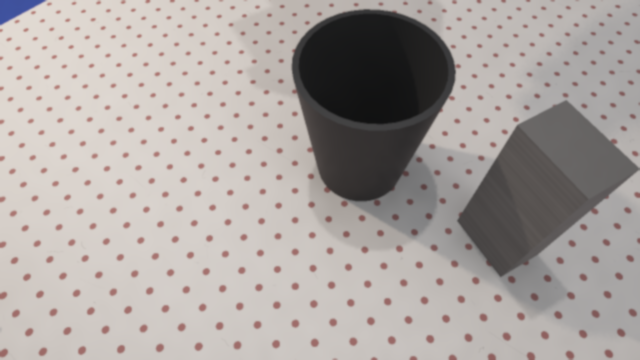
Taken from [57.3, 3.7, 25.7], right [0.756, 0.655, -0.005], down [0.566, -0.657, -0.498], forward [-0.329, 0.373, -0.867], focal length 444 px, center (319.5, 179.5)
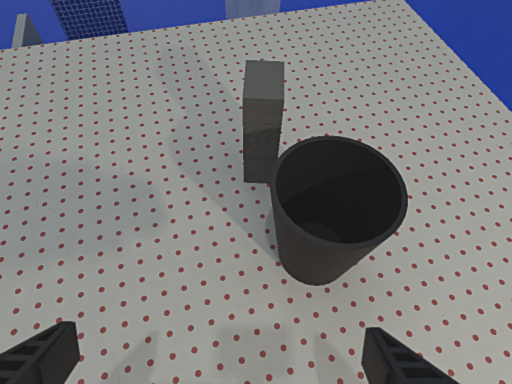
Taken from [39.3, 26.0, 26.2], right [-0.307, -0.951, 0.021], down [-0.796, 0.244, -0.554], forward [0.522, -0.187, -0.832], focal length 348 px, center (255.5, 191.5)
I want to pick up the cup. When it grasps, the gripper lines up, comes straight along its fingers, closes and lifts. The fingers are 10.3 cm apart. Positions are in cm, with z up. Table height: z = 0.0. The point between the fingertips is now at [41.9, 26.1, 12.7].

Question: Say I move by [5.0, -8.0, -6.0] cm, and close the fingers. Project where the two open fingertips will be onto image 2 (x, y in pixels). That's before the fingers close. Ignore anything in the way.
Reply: [249, 235] and [413, 238]

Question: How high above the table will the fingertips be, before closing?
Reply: 6.6 cm

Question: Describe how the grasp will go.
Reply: It's held firmly, and lifts cleanly.

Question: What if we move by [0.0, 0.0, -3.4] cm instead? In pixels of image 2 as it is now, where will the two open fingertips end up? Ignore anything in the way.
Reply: [109, 355] and [341, 359]

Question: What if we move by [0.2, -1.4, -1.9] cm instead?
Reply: [131, 334] and [377, 338]
